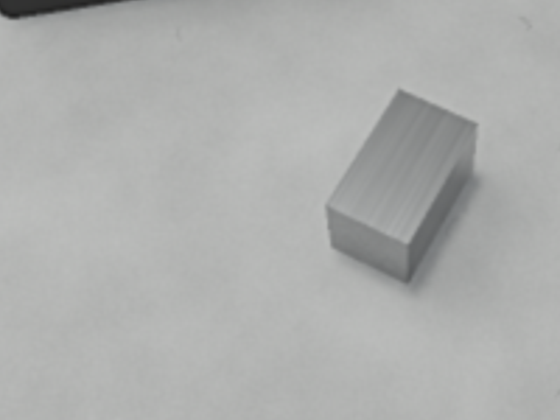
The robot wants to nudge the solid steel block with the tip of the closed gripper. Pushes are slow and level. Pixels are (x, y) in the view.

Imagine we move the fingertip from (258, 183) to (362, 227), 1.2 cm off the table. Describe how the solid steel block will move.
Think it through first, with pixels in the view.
In the view, it goes mostly right.
The center of mass is at (403, 186).
The push's line passes below the center of mass.
Pushing right, below the center of mass, turns it counterclockwise.
Answer: It slides, and turns counterclockwise by about 25° (seen from above).
